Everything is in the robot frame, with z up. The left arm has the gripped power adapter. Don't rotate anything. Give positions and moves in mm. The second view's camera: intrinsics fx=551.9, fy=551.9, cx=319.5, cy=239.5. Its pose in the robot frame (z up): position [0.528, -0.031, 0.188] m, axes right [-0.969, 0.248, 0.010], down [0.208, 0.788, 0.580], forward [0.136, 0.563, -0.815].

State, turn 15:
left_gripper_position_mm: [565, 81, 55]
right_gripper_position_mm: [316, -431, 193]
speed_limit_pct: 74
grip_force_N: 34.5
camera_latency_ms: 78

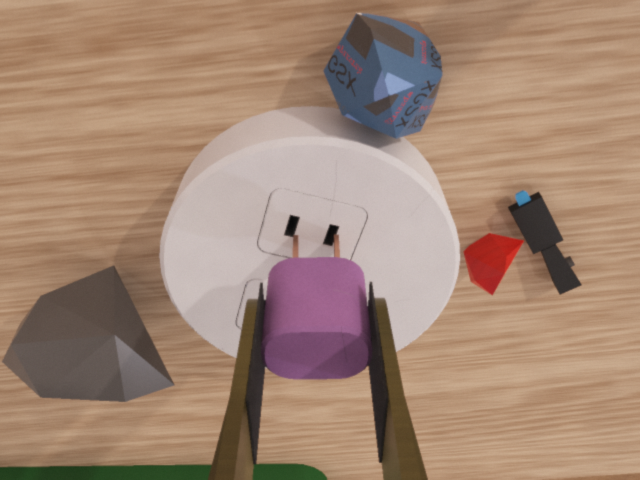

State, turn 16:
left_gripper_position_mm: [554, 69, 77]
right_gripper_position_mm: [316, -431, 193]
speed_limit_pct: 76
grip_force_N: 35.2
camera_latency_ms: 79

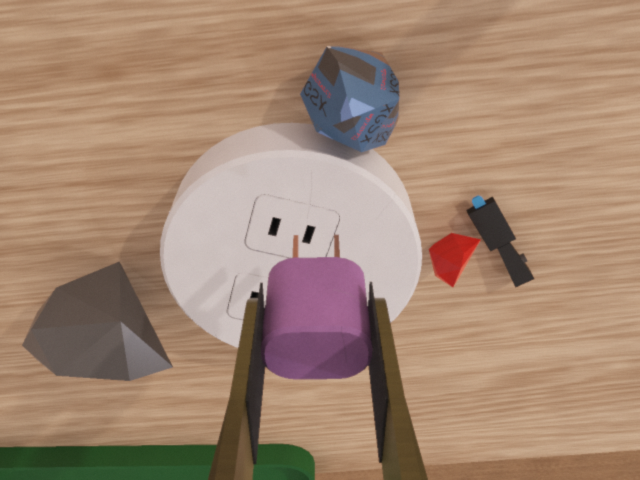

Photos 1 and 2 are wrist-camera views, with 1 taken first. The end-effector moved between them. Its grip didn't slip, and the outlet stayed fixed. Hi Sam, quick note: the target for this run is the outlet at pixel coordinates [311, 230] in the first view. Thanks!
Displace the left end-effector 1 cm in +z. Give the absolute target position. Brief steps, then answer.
Now at [554, 69, 77]
Move by [0, 0, 10]
x: 554 + 0 = 554
y: 69 + 0 = 69
z: 77 + 10 = 87
Final answer: [554, 69, 87]
